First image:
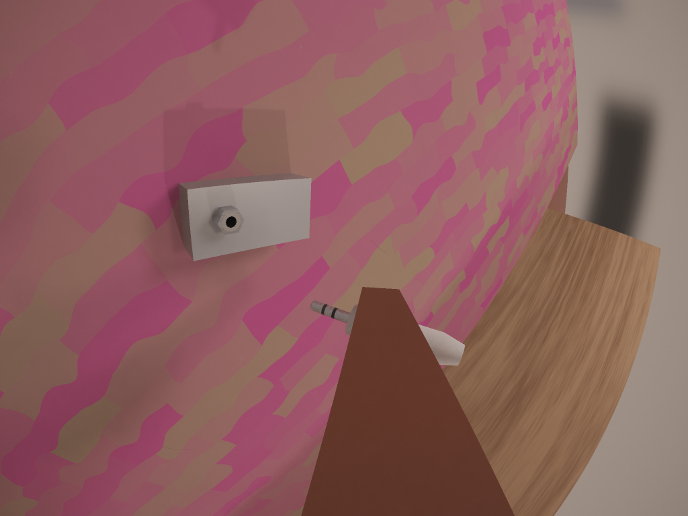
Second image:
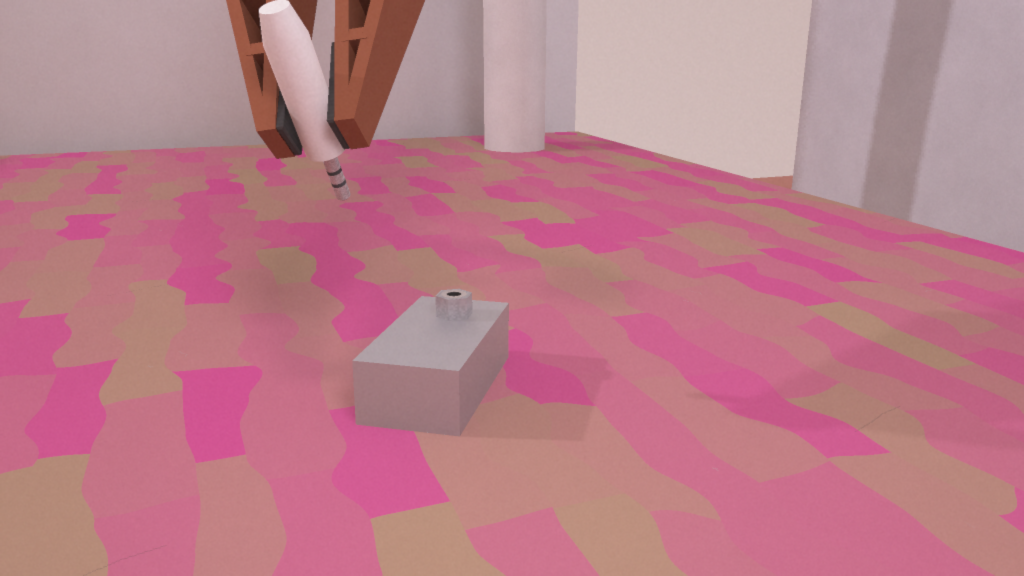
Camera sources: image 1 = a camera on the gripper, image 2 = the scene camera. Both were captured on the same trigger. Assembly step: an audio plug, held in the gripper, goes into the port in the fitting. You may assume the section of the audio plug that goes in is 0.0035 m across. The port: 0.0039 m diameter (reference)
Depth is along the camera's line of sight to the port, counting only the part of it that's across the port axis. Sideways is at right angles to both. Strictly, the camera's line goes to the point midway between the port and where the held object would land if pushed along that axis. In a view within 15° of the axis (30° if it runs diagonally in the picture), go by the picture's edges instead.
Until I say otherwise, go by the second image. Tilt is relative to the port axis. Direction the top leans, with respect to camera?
Toward the camera.

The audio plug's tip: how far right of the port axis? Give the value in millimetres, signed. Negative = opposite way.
-26.7

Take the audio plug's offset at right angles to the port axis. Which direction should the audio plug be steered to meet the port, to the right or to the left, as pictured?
It should be steered to the right.

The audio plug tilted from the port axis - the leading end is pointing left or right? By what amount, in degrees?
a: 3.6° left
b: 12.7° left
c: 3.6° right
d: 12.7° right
d

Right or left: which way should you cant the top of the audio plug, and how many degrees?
Right, 12.7 degrees

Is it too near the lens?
Yes

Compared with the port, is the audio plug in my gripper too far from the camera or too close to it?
It's too close to the camera.
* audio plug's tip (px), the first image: (312, 304)
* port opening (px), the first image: (231, 222)
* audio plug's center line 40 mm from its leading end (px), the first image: (433, 346)
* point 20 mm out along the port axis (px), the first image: (254, 238)
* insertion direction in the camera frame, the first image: [-0.64, -0.33, 0.70]
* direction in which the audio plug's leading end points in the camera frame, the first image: [-0.91, -0.27, 0.32]
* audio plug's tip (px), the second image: (344, 197)
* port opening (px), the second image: (453, 294)
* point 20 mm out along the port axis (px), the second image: (452, 220)
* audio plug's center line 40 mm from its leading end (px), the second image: (288, 46)
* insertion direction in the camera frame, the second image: [0.00, 0.95, 0.30]
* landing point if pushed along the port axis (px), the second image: (350, 305)
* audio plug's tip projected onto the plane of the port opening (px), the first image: (272, 273)

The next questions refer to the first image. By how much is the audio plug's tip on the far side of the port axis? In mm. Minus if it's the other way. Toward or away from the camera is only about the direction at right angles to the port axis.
26.9
